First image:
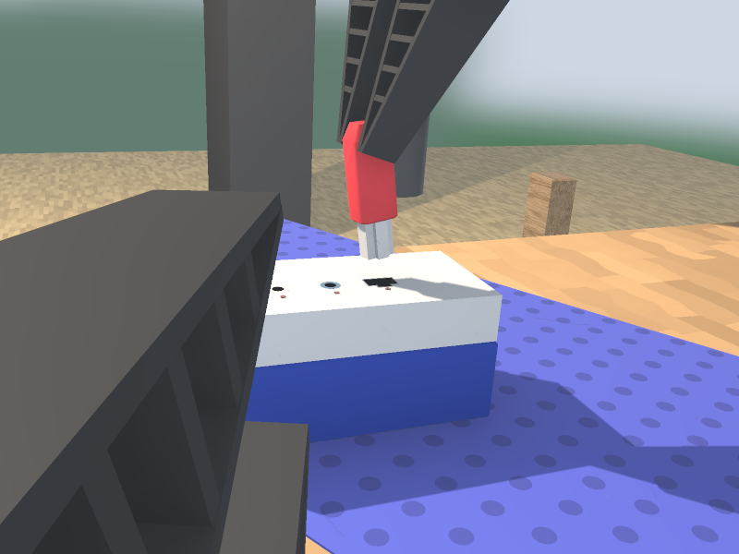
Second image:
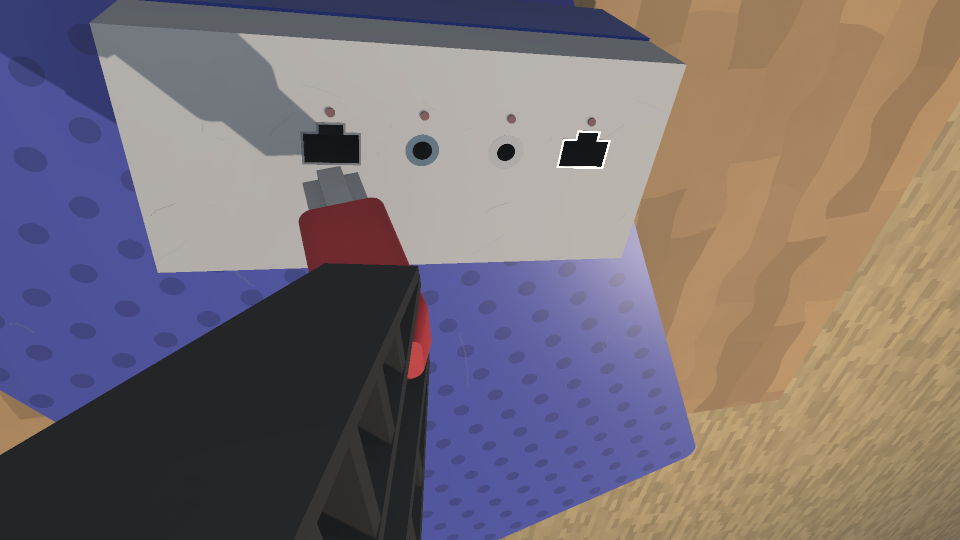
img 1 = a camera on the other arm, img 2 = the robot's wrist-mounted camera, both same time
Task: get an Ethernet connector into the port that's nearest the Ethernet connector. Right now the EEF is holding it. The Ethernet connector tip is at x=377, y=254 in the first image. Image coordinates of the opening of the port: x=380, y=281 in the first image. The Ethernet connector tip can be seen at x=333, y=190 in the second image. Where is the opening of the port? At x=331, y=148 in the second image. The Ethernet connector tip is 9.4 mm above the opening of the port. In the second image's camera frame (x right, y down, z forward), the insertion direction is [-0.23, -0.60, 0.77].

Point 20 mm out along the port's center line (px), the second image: x=333, y=193
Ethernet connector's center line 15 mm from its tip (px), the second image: x=345, y=229
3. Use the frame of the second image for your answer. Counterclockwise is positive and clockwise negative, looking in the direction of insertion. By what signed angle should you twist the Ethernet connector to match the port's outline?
-9°
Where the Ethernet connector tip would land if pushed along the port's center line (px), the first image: x=375, y=277
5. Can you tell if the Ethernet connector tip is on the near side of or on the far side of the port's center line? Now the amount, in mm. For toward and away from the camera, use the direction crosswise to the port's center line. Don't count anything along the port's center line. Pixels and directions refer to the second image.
5.2 mm to the far side
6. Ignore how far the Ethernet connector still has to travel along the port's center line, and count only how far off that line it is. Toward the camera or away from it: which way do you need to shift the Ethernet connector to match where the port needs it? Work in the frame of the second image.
Toward
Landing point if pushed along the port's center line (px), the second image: x=332, y=169
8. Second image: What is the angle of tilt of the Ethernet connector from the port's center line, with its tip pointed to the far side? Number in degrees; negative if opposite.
-2
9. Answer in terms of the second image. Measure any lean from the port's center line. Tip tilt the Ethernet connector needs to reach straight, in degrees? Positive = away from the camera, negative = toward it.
+2°
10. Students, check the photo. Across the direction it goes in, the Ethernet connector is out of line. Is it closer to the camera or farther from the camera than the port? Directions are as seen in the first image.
Farther
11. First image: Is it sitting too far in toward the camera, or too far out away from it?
Too far out away from it
